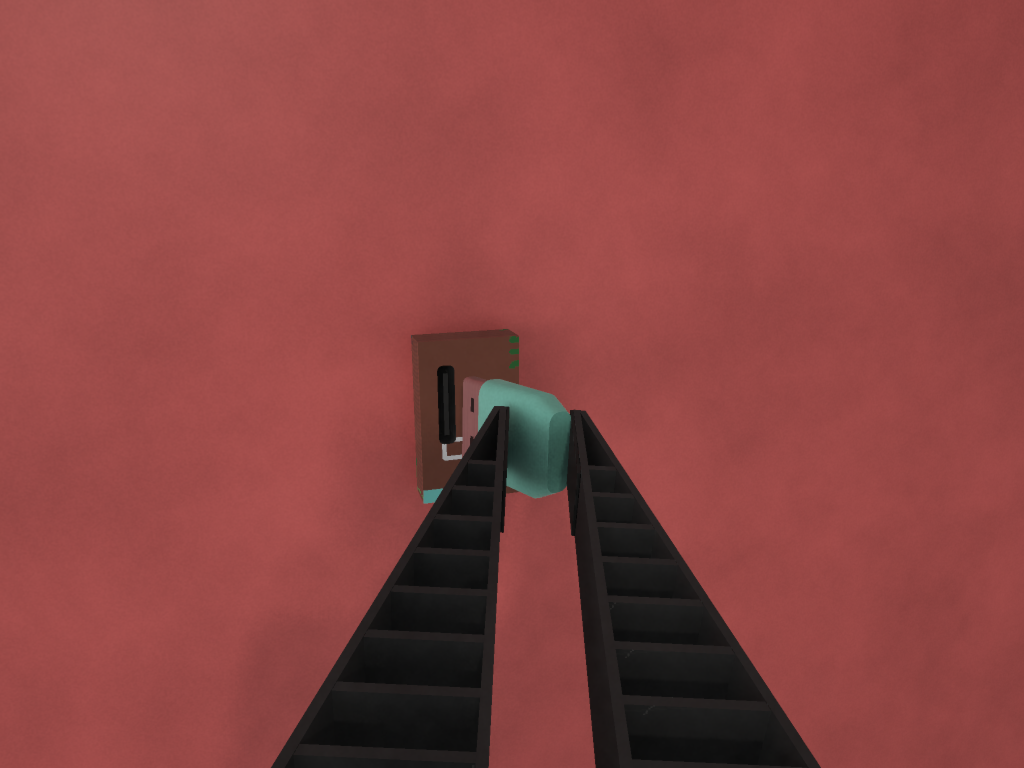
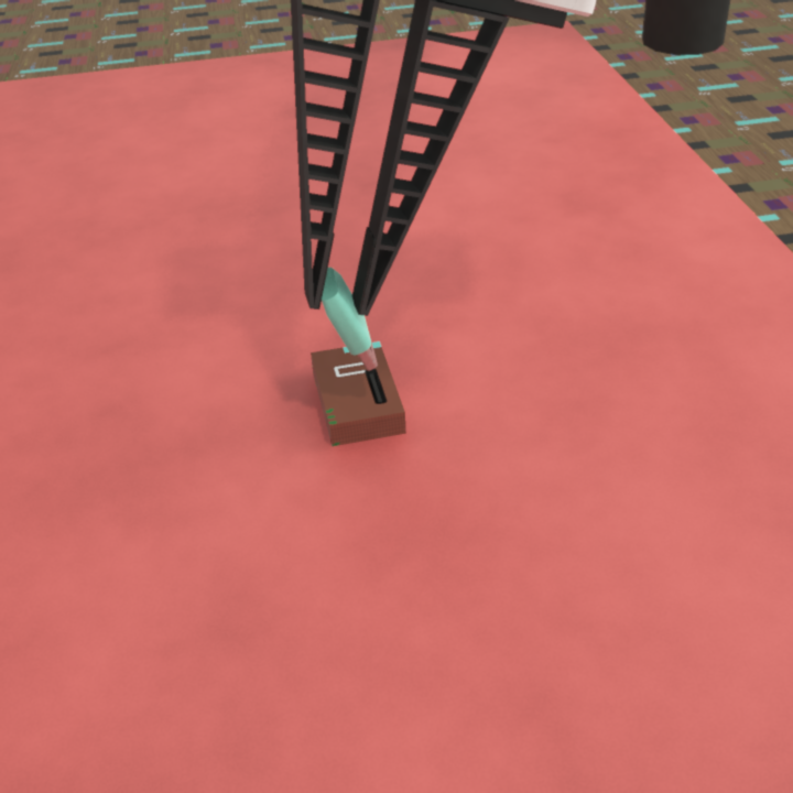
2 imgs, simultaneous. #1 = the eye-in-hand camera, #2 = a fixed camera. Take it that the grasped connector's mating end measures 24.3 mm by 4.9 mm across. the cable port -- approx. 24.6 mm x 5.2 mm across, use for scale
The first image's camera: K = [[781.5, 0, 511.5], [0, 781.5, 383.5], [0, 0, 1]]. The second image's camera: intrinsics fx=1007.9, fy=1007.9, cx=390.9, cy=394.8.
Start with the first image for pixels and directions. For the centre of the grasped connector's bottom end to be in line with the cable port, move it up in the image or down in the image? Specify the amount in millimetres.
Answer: down, 1.3 mm
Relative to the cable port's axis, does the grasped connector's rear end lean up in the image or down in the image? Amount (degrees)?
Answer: up, 1°
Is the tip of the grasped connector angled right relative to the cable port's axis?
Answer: no
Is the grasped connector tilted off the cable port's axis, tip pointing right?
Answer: no
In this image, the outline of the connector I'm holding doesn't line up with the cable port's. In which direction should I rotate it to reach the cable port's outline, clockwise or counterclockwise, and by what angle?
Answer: Counterclockwise, 3°.
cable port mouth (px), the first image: (446, 405)
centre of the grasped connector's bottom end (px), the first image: (469, 419)
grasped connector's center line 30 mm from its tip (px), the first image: (538, 445)
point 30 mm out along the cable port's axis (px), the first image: (470, 435)
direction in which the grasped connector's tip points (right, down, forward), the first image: [-0.62, -0.18, 0.76]
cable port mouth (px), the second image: (375, 385)
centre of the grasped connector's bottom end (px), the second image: (368, 350)
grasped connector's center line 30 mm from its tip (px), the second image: (335, 297)
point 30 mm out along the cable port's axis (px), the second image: (371, 326)
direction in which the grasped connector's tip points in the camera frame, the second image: [0.40, 0.65, 0.64]
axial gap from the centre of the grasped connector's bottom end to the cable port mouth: 19.4 mm
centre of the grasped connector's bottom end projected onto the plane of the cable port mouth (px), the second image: (370, 388)
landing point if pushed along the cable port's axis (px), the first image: (454, 400)
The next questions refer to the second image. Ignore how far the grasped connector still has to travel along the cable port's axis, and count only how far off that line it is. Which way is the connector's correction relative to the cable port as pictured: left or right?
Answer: Right
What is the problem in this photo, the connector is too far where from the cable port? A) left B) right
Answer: A
